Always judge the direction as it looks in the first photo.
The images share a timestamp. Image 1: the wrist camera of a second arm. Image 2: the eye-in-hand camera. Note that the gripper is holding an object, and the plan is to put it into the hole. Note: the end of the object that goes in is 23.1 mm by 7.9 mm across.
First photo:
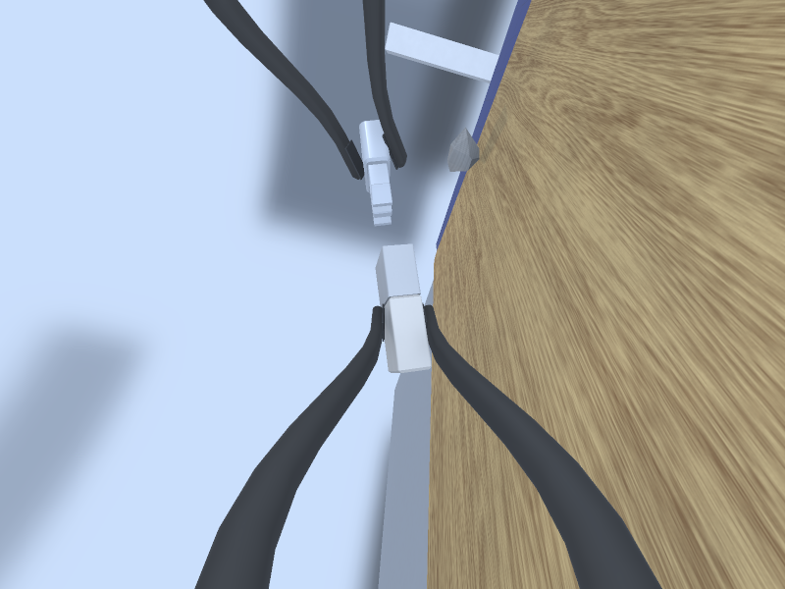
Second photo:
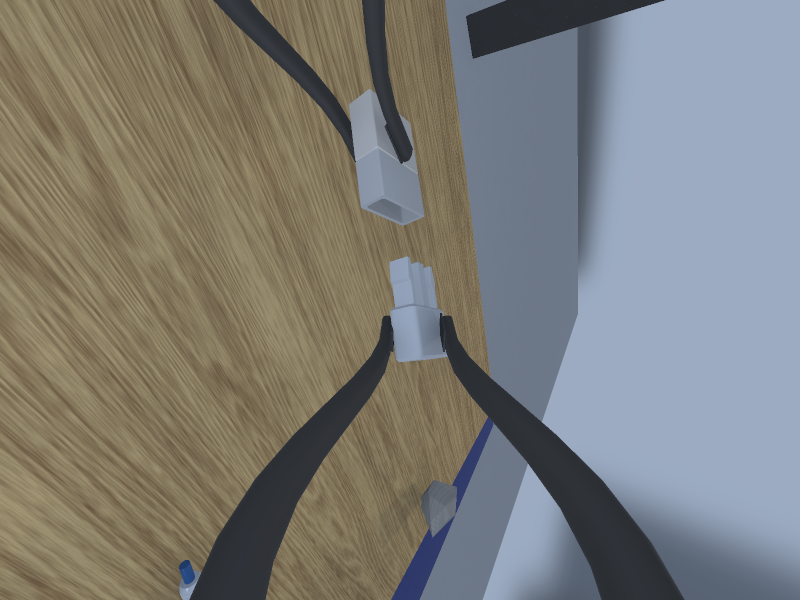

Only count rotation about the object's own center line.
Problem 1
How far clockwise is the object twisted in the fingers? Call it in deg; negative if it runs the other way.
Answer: 29.2

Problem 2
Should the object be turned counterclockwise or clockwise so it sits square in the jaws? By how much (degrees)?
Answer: Counterclockwise, 29.2 degrees
